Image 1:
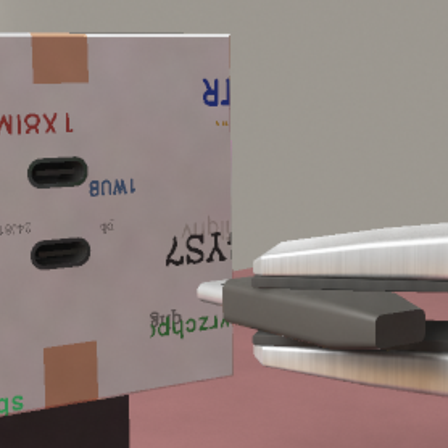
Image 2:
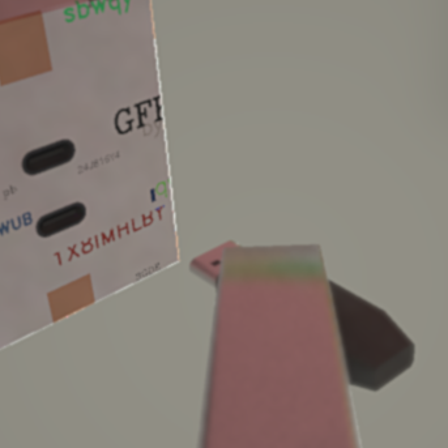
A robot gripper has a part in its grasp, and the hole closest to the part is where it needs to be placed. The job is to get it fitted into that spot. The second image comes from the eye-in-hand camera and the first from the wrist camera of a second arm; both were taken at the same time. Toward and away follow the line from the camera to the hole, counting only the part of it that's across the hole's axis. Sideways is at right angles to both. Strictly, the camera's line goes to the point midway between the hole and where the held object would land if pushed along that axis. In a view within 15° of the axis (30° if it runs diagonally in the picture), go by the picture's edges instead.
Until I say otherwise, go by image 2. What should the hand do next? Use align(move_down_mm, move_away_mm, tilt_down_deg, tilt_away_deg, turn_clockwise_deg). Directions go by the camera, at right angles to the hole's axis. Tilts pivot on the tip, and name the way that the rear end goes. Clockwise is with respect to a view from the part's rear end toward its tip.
align(0.0, 0.0, 0, 0, 0)
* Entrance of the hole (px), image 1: [60, 253]
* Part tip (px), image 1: [223, 289]
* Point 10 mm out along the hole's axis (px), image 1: [93, 260]
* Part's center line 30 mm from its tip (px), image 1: [380, 324]
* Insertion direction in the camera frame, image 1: [-0.57, -0.14, 0.81]
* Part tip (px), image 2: [211, 256]
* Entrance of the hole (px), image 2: [49, 157]
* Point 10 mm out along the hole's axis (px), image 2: [80, 176]
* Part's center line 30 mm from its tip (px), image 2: [373, 354]
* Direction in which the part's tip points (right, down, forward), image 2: [-0.68, -0.41, 0.61]
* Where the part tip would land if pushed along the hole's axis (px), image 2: [49, 156]
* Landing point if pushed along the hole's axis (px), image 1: [60, 253]
